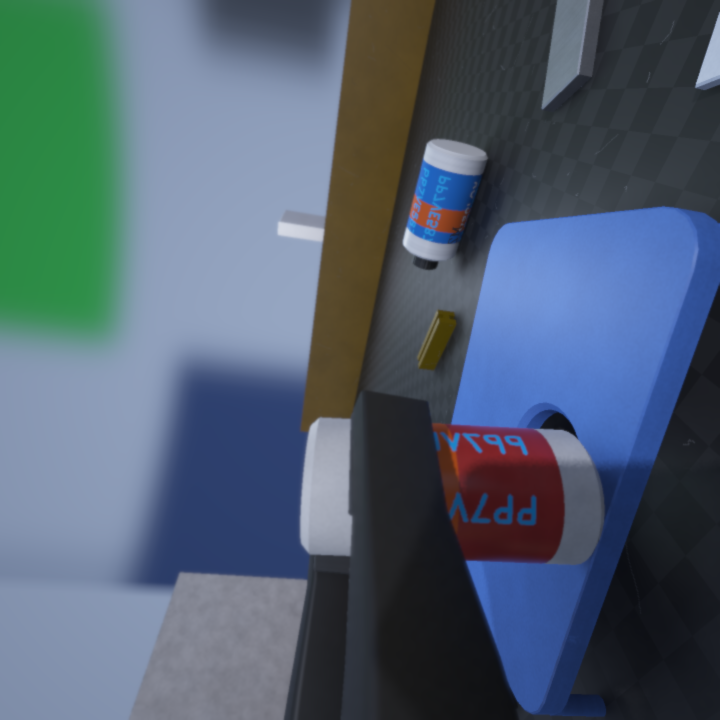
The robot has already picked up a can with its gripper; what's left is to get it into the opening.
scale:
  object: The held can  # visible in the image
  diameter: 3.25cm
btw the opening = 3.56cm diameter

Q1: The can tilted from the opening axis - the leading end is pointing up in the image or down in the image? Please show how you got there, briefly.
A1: Leading end at (569,494)
50 mm back along its center line: (376,485)
If it were straight, that would be at (380,477)
The difference has a component of 9.2 px down in the image
At about 4.2 px/mm, that's 9.2 / 4.2 = 2.2 mm
Its back end leans asin(2.2 / 50) = 3° that way, so its leading end points up in the image
Answer: up
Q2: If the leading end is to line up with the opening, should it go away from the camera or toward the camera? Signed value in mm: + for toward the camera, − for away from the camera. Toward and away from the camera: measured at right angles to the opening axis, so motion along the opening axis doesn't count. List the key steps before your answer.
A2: Leading end at (569,494), opening at (541,466)
Gap along the axis ≈ 4.4 mm
Pushed straight in, it lands at (585,495)
Its miss has a component of 43.5 px toward the camera
Scale that way ≈ 2.14 px/mm
Offset = 43.5 / 2.14 = 20.3 mm
Answer: -20.3
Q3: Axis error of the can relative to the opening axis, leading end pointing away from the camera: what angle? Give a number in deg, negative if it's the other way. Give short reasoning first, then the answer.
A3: Leading end at (569,494)
50 mm back along its center line: (376,485)
If it were straight, that would be at (380,477)
The difference has a component of 3.7 px away from the camera
At about 0.77 px/mm, that's 3.7 / 0.77 = 4.8 mm
Its back end leans asin(4.8 / 50) = 6° that way, so its leading end points toward the camera
Answer: -6
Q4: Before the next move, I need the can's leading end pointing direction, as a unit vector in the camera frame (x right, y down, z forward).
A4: [1.00, 0.06, 0.04]
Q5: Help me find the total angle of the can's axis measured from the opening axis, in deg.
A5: 6
